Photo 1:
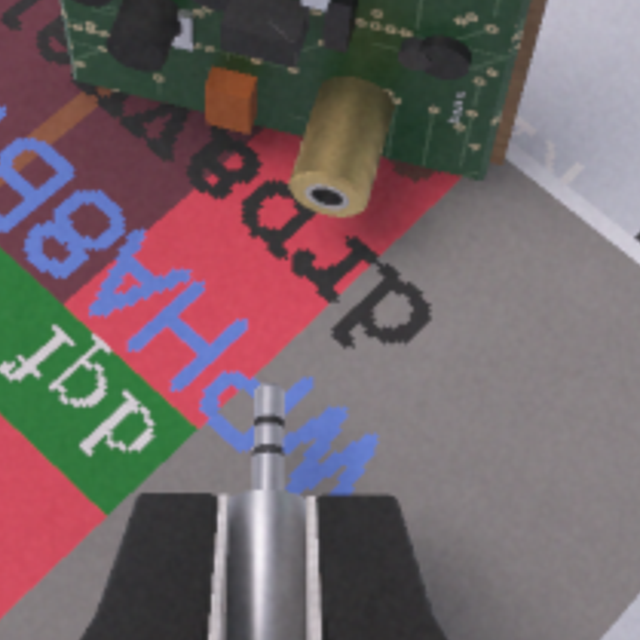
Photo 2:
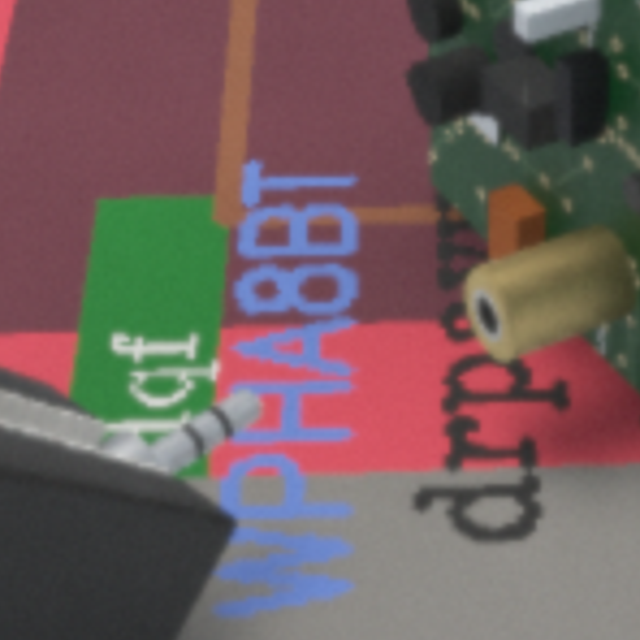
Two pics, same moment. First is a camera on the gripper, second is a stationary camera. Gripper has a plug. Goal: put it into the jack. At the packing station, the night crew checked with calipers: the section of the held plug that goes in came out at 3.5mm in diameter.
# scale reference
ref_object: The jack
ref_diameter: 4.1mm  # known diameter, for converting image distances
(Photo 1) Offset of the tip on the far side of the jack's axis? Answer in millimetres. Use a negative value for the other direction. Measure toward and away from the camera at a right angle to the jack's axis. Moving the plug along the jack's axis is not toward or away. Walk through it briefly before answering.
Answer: Photo 1: tip at [269, 386], jack at [327, 196]
Photo 2: tip at [253, 401], jack at [487, 315]
Let g be the gap along the axis, d the offset away from photo 1's camera, and s the offset to the right in photo 1
s ≈ 0.0 mm
In photo 1 it looks 23.3 mm out along the axis: 0.88 g + 0.48 d = 23.3
In photo 2 it looks 0.0 mm across the axis (down is positive): 0.67 d + 0.74 s = 0.0
Solving: g = 26.5 mm, d = 0.0 mm
Answer: 0.0

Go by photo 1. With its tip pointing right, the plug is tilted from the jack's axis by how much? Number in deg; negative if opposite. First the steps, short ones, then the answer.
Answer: Tip at [269, 386]
20 mm back along its center line: [266, 553]
If it were straight, that would be at [220, 546]
The difference has a component of 46.0 px right
At about 8.94 px/mm, that's 46.0 / 8.94 = 5.1 mm
Its tail end leans asin(5.1 / 20) = 15° that way, so its tip points left
Answer: -15
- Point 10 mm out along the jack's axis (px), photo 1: [306, 265]
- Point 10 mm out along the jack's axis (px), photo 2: [402, 347]
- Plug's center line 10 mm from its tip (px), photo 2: [174, 451]
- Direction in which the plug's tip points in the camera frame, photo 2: [0.69, -0.39, 0.61]
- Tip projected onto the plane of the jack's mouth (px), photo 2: [487, 315]
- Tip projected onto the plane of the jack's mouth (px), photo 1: [327, 197]
